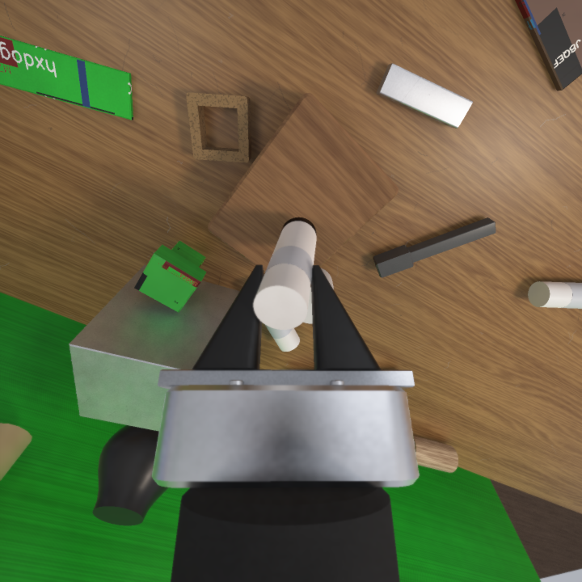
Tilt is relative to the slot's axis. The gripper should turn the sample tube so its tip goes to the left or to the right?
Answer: So the tip goes to the left.
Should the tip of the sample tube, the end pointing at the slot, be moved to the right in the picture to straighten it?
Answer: No
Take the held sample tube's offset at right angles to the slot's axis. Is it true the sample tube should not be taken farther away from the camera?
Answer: No
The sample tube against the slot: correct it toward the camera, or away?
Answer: away
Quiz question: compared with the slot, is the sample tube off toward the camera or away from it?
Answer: Toward it
